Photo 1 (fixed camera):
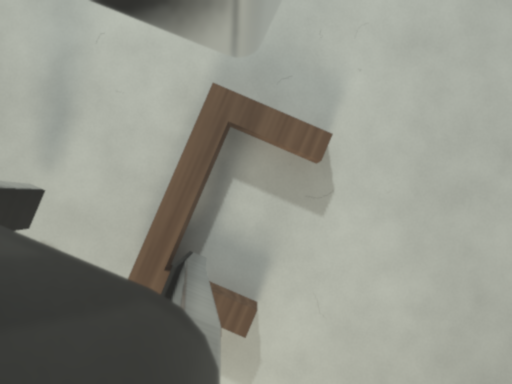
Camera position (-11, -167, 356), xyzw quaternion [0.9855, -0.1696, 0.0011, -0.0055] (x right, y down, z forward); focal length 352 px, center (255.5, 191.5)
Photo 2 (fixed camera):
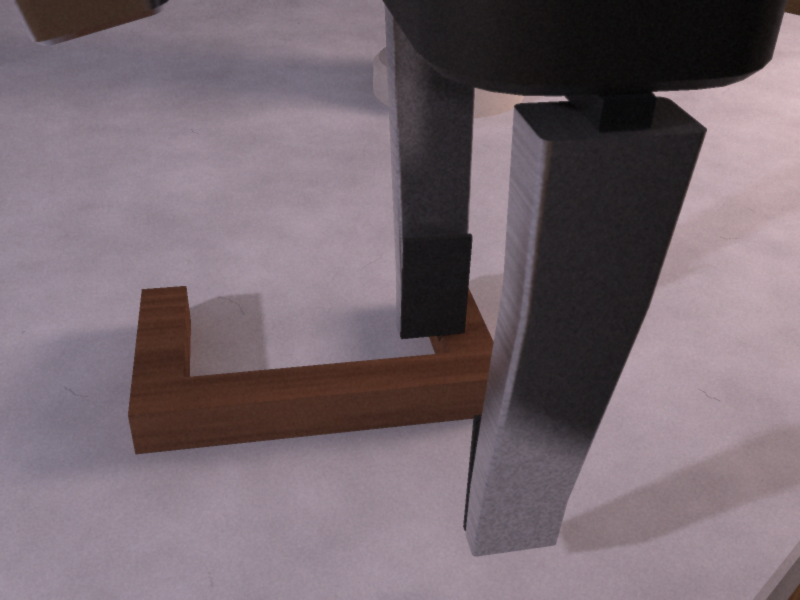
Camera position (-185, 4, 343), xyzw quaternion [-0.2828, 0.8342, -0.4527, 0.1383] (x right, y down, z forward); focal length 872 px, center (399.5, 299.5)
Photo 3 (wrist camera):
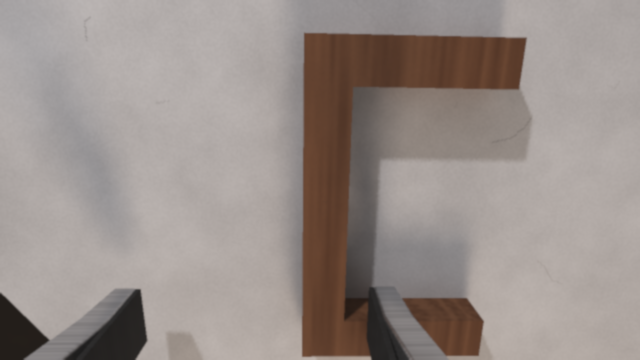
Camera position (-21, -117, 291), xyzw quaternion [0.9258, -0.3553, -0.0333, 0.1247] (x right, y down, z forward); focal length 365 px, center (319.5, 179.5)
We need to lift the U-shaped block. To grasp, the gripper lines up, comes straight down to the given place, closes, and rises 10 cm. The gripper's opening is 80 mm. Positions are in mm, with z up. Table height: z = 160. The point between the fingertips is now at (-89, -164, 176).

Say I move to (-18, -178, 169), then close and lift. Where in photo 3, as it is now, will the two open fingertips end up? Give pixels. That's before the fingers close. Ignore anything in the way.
(316, 210) and (539, 210)

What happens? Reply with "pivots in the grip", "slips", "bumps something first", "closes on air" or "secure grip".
bumps something first
